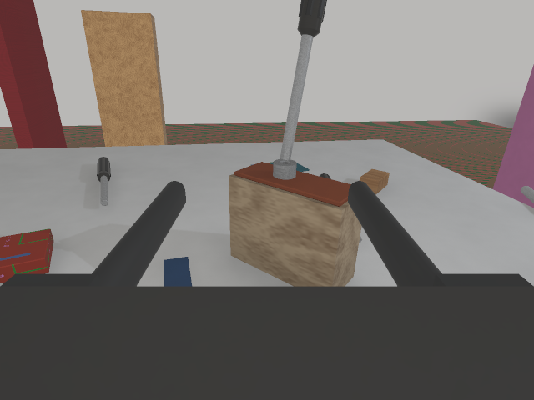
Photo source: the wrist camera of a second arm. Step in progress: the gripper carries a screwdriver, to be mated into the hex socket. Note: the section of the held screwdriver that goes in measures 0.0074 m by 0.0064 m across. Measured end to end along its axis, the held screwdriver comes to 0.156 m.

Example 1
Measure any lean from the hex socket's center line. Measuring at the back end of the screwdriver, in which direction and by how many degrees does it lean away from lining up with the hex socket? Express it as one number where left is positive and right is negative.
-8°

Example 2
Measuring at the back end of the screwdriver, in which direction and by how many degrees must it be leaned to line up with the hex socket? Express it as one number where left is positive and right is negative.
+8°

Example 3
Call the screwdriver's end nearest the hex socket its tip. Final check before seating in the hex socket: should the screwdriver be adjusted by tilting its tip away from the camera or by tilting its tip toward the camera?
It should be adjusted by tilting its tip 10° away from the camera.

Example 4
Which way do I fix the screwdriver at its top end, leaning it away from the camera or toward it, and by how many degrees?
Toward the camera, 10°
